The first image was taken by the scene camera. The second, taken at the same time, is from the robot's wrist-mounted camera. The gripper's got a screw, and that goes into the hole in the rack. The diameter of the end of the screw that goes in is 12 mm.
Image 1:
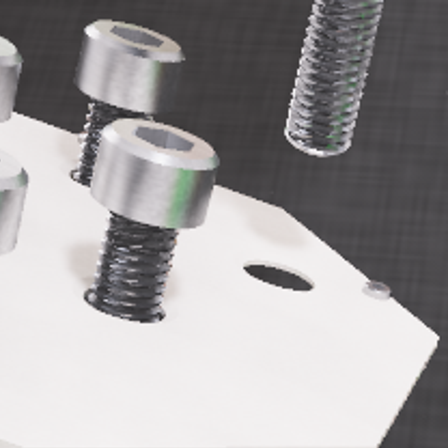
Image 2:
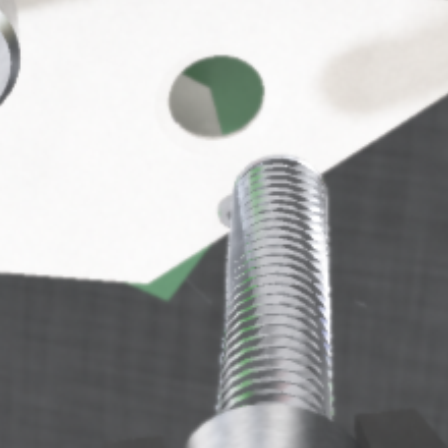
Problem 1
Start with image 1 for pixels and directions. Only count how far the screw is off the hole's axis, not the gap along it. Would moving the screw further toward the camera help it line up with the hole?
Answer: Yes
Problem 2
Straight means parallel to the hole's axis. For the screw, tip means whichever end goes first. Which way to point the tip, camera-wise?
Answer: Toward the camera.
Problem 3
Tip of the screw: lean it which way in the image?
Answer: Left
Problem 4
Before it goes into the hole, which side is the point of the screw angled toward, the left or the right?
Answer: It's angled toward the right.
